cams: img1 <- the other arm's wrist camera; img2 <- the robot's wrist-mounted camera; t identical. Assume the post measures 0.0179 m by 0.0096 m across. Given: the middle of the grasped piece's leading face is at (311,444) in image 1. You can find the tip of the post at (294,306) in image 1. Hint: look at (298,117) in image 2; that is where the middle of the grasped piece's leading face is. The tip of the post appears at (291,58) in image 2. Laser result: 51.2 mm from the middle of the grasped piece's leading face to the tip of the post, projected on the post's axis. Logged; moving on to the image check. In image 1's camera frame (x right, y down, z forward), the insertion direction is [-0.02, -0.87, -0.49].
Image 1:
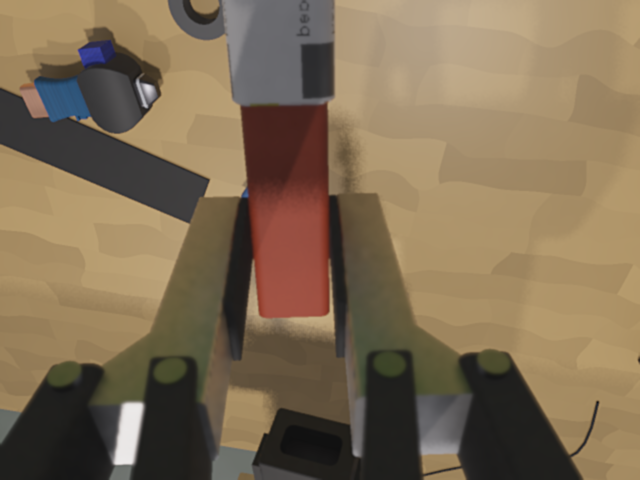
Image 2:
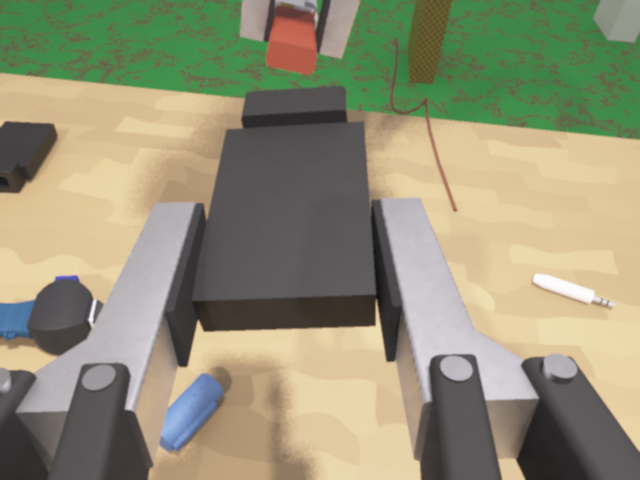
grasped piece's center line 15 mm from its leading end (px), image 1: (312,468)
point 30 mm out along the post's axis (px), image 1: (298,393)
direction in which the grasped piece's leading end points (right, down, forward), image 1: [-0.02, -0.75, -0.66]
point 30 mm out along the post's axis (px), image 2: (289,88)
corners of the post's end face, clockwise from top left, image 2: (269,39), (318,50), (312,75), (264,65)
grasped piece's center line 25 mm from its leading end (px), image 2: (294,176)
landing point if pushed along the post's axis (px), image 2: (299,60)
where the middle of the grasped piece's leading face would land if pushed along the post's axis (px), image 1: (306,305)
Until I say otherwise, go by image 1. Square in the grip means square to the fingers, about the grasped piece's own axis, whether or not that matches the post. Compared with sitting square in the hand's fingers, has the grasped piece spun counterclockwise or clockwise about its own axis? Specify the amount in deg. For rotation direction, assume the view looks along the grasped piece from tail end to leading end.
4° counterclockwise
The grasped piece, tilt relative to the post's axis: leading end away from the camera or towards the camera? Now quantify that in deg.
12° towards
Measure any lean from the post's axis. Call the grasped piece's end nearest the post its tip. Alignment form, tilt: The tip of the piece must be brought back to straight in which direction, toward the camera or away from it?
The tip must be brought back 12° away from the camera.
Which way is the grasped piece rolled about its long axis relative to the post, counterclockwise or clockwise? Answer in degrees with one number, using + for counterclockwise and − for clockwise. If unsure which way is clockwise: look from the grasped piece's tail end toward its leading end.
17
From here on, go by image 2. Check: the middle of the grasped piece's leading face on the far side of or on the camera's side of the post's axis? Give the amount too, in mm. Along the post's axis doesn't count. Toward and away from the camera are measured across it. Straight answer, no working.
0.6 mm to the far side
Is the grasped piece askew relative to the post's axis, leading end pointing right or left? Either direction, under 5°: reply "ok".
ok
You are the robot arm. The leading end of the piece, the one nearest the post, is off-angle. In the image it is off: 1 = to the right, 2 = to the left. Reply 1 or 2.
1
